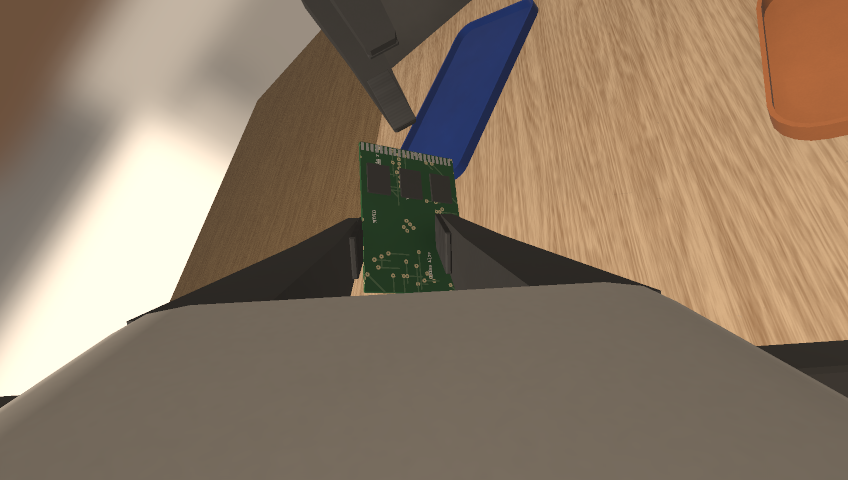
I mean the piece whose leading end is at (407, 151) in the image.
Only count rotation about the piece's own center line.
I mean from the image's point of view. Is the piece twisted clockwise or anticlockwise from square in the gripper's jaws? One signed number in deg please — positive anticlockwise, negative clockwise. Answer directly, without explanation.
-24
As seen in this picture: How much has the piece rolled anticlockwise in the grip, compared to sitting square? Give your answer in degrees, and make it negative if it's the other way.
-24
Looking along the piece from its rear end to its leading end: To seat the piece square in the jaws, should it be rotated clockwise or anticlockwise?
Anticlockwise
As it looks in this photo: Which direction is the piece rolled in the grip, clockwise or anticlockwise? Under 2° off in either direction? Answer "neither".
Clockwise
